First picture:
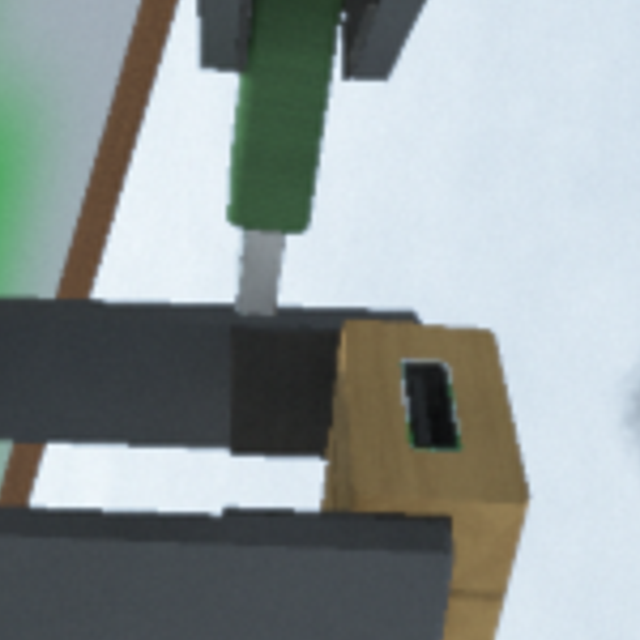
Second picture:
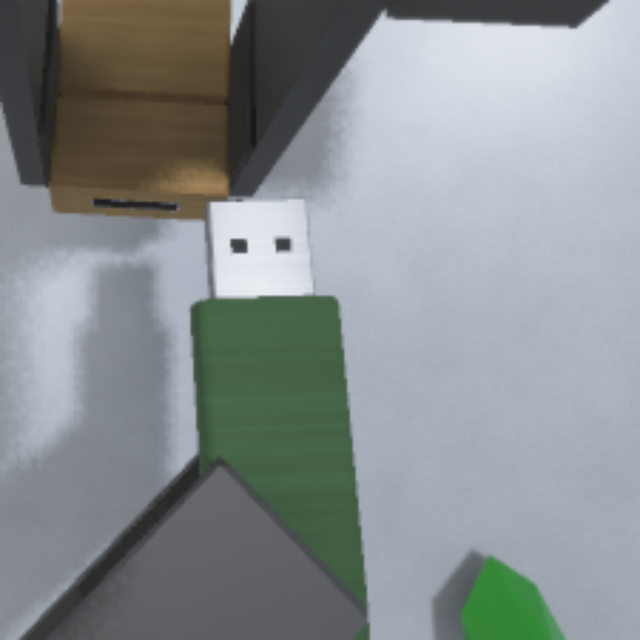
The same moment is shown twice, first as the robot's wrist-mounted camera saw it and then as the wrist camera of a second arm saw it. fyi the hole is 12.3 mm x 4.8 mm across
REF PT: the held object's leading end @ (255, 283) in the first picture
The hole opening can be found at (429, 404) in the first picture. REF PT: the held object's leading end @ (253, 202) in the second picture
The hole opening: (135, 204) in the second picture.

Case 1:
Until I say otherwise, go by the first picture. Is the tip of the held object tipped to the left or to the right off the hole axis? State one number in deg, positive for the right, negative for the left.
-2
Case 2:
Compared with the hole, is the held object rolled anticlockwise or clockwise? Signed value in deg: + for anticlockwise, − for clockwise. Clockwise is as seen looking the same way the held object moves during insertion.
0
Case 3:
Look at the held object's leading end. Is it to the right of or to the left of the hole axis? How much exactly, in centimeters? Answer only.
Left, 2.05 cm
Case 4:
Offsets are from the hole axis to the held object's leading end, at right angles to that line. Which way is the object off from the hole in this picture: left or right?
left
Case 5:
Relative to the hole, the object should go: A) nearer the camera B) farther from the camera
A
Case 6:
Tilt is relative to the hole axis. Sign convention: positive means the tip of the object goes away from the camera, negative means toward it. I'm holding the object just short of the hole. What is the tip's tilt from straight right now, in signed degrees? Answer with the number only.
-6
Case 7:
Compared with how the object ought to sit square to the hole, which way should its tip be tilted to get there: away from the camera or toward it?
Away from the camera
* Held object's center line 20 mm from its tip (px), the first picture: (276, 130)
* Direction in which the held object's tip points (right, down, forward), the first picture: [-0.10, 0.91, 0.41]
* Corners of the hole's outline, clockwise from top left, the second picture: (93, 198), (178, 203), (175, 210), (93, 205)
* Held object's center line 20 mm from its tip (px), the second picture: (266, 367)
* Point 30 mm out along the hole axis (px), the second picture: (125, 415)
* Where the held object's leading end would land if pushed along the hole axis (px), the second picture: (254, 177)
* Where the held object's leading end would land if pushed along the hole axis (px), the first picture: (253, 305)
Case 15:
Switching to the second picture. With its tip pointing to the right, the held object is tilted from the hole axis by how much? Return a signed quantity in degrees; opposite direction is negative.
-5
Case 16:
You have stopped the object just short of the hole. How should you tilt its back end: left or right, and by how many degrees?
Left, 5°
